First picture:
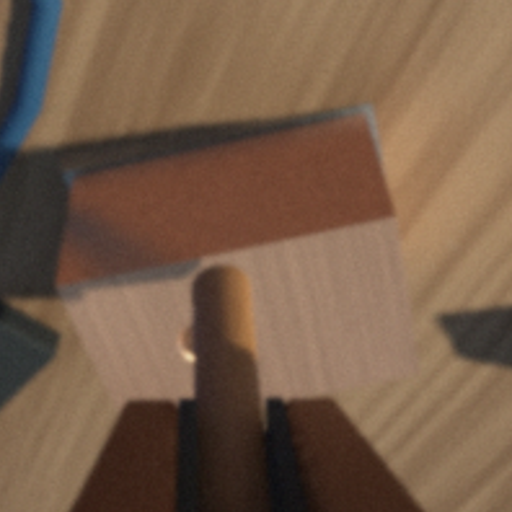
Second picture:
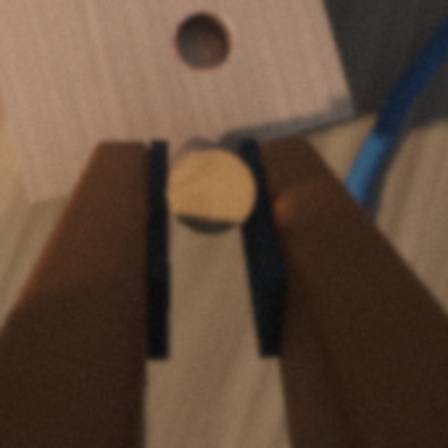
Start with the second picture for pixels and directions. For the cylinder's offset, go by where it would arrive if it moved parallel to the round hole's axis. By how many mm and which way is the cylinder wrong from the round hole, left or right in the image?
1.4 mm left

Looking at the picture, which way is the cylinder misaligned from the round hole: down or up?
Down

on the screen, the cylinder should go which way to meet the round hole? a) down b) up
b

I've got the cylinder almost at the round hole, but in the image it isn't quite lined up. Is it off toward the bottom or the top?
bottom
